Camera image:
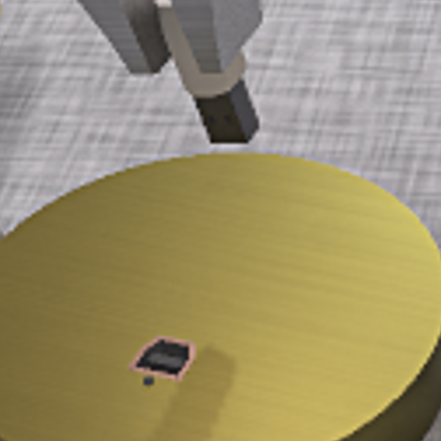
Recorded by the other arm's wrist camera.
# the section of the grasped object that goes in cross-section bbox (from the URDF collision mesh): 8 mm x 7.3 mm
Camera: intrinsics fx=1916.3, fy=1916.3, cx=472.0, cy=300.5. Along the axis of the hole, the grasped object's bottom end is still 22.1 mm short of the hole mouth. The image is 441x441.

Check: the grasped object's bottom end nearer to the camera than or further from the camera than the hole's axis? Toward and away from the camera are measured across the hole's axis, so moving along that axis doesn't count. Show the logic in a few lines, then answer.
Lower end at (238, 133), hole at (165, 357)
Gap along the axis ≈ 22.1 mm
Pushed straight in, it lands at (252, 226)
Its miss has a component of 114.0 px further from the camera
Scale that way ≈ 3.5 px/mm
Offset = 114.0 / 3.5 = 32.6 mm
Answer: further
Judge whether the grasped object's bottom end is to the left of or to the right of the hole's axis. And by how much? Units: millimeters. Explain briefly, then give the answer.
Lower end at (238, 133), hole at (165, 357)
Gap along the axis ≈ 22.1 mm
Pushed straight in, it lands at (252, 226)
Its miss has a component of 108.3 px to the right
Scale that way ≈ 5.45 px/mm
Offset = 108.3 / 5.45 = 19.9 mm
Answer: right, 19.9 mm
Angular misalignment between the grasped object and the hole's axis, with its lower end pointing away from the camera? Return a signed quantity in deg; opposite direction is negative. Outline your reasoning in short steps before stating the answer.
If it were straight, the grasped object would be seen about 54° from end-on
It's seen about 61° from end-on
Its tail end leans 61 - 54 = 7° further from the camera, so its lower end points nearer to the camera
Answer: -7
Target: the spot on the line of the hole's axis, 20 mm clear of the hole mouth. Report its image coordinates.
(148, 272)
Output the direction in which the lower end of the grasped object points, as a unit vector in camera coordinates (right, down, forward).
[0.24, 0.77, 0.59]
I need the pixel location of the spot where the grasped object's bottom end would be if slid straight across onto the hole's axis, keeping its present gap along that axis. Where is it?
(146, 262)
